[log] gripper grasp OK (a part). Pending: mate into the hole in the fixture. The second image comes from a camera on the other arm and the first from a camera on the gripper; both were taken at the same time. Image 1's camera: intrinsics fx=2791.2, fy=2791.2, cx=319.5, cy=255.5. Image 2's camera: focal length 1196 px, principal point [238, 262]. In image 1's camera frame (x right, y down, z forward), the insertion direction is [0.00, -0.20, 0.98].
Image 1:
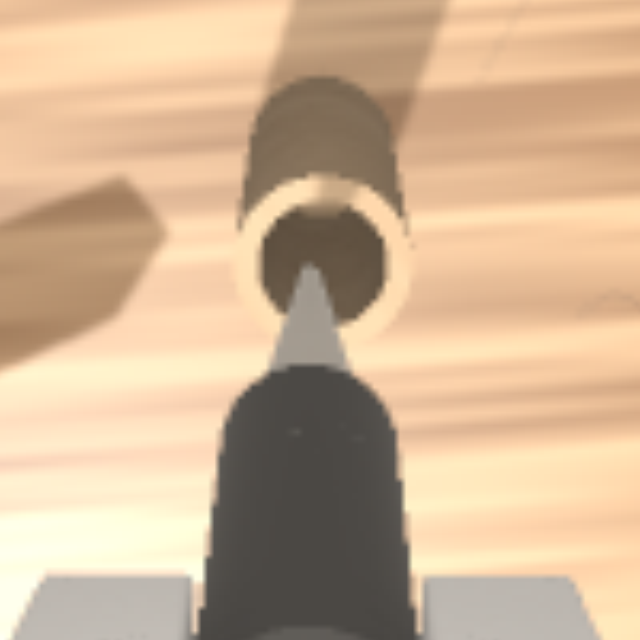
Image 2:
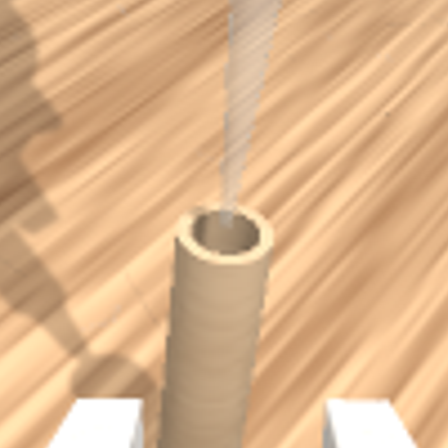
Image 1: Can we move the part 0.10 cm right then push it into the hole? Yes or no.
Yes. It's already straight, so go ahead.
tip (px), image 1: [310, 275]
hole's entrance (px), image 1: [322, 264]
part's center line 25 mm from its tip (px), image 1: [309, 350]
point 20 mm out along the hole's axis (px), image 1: [323, 318]
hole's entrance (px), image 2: [225, 232]
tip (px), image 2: [225, 223]
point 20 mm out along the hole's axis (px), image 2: [239, 121]
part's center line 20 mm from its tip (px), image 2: [240, 111]
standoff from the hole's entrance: 0.25 cm
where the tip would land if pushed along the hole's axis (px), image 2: [223, 236]
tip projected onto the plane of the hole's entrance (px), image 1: [310, 269]
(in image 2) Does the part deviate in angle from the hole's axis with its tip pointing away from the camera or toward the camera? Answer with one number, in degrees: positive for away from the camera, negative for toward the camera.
0
